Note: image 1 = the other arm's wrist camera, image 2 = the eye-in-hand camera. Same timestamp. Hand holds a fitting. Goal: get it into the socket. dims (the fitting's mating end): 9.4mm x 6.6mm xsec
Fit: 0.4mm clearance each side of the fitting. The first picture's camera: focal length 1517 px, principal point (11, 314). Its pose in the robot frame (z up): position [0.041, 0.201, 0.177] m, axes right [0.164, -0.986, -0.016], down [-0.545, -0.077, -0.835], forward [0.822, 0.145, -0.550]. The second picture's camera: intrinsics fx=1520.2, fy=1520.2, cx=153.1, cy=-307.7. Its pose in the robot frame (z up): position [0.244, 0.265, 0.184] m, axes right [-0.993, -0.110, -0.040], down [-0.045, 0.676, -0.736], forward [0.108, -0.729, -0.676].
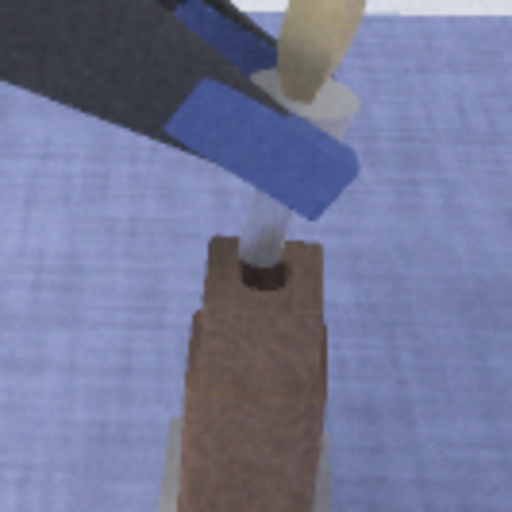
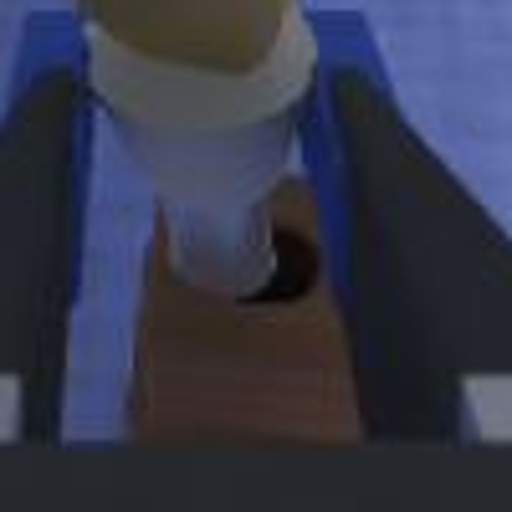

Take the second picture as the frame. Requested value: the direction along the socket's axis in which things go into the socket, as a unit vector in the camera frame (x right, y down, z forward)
[0.04, 0.74, 0.68]
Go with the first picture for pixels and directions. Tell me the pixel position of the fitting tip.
(259, 254)
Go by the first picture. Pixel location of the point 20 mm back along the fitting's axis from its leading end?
(290, 139)
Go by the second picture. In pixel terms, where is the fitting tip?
(223, 263)
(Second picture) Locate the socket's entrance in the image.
(264, 261)
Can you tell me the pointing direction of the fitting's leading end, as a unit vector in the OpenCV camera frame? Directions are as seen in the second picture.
[0.11, 0.84, 0.54]
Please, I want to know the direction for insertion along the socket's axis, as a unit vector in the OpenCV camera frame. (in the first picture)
[0.02, 0.83, 0.55]
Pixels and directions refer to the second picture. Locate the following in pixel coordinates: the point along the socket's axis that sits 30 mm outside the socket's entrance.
(267, 76)
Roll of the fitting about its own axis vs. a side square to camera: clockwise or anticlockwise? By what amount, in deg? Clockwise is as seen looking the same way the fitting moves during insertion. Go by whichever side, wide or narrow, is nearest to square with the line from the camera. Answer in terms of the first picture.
Unclear from this view: somewhere between 25.0 degrees clockwise and 4.0 degrees anticlockwise. I'd look again from closer, or from another side.
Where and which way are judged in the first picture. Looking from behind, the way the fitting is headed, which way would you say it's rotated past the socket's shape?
Clockwise.
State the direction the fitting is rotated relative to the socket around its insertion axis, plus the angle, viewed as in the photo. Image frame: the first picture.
clockwise, 14.3°
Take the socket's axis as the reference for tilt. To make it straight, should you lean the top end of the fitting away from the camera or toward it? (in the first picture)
toward
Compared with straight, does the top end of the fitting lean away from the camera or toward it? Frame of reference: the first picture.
away
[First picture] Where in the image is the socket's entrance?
(264, 271)
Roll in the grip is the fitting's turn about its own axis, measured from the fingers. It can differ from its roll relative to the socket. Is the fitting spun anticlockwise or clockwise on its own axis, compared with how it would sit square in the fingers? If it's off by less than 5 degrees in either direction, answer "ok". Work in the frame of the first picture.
clockwise
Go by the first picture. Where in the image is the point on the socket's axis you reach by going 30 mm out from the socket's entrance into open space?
(280, 96)
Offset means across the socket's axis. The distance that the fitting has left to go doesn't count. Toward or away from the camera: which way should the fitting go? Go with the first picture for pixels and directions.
Toward the camera
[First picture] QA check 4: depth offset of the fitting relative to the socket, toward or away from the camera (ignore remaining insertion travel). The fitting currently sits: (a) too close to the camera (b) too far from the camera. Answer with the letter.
b
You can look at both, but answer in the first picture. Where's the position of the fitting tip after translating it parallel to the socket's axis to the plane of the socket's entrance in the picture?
(258, 259)
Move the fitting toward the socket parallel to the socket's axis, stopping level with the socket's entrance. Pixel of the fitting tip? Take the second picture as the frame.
(223, 268)
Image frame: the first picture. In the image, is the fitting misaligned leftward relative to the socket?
Yes
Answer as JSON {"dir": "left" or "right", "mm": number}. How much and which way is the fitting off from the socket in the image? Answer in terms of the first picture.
{"dir": "left", "mm": 1.1}
